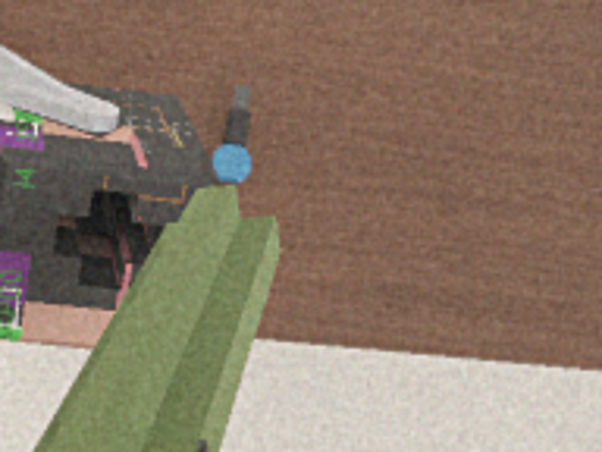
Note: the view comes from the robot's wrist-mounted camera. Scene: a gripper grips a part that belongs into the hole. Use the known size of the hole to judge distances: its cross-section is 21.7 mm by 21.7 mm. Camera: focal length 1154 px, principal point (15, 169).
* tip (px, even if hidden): (224, 236)
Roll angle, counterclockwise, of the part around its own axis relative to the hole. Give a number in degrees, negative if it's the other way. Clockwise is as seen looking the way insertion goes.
+18
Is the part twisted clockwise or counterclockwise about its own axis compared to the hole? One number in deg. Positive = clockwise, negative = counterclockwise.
-18
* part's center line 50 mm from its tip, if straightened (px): (292, 385)
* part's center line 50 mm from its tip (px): (168, 360)
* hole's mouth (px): (107, 240)
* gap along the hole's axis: 30.8 mm
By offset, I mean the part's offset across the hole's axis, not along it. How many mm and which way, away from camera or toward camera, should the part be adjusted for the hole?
7.8 mm away from the camera.
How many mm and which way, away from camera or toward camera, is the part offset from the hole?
7.8 mm toward the camera.
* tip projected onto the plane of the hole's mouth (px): (195, 174)
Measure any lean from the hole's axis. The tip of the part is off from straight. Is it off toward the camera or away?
away
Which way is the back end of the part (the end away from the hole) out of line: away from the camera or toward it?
Toward it
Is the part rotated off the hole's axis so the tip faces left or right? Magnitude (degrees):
right, 17°
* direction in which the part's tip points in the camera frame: [0.32, -0.29, 0.90]
